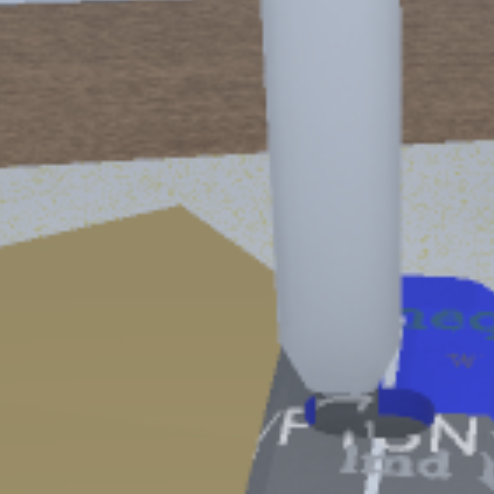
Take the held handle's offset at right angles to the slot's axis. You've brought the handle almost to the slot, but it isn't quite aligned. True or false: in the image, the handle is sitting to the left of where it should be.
True

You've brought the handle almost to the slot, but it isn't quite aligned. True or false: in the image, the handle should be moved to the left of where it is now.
False

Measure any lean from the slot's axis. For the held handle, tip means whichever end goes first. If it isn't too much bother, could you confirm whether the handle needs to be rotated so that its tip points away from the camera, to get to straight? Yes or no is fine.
Yes
